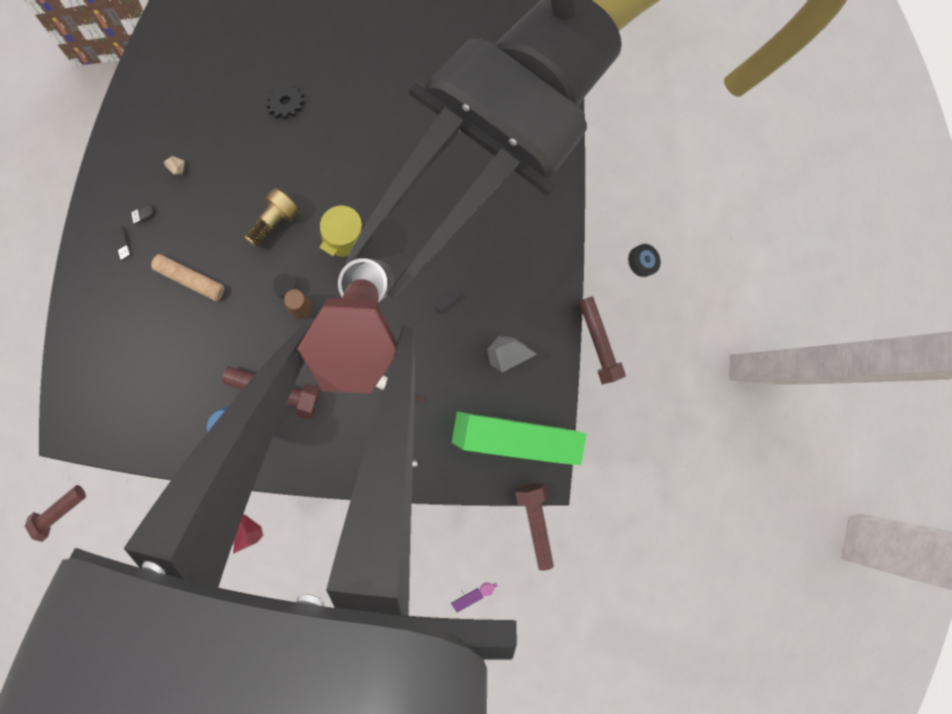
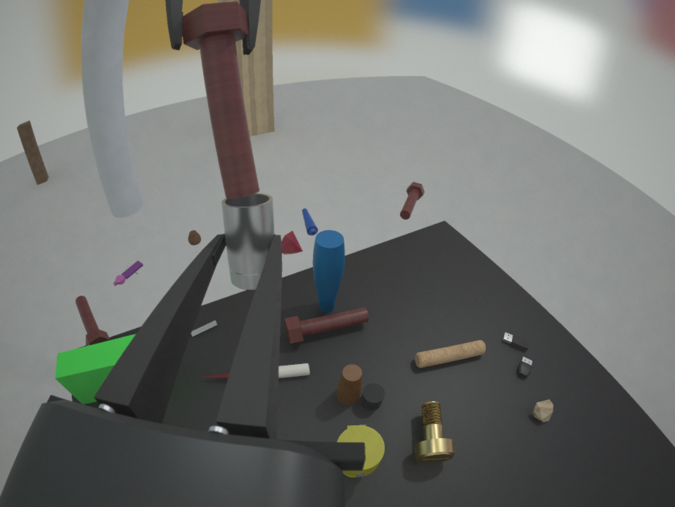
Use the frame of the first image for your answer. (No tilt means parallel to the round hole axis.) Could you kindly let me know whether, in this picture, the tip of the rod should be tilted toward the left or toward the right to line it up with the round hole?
The tip should be tilted toward the right.
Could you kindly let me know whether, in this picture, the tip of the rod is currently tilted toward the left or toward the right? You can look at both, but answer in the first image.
The tip is tilted toward the left.
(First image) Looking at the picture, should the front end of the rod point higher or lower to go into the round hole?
lower
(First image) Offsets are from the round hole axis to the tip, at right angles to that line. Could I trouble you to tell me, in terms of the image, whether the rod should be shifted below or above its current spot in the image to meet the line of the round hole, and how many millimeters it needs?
Above, 6.4 mm
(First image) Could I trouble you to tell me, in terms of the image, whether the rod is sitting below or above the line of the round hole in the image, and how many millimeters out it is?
Below, 6.4 mm
